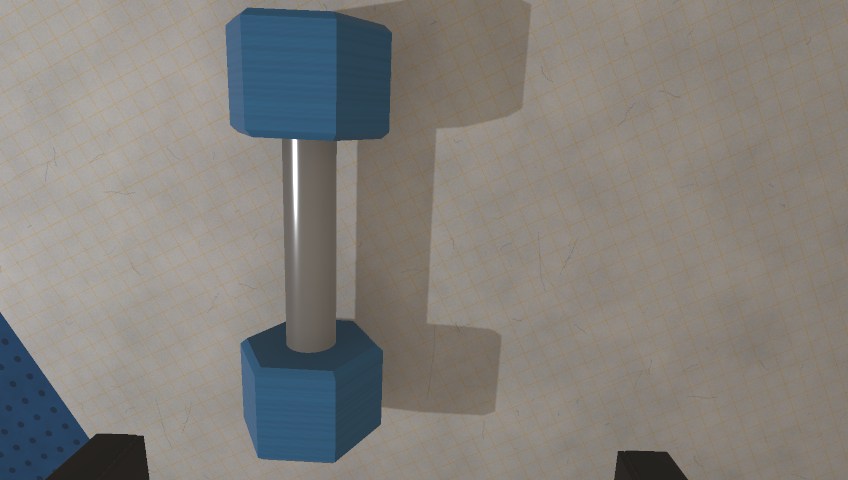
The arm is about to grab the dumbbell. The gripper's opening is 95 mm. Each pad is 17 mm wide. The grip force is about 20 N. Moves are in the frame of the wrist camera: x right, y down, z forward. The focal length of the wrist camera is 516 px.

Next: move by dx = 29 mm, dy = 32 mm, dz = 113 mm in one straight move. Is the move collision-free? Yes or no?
Yes
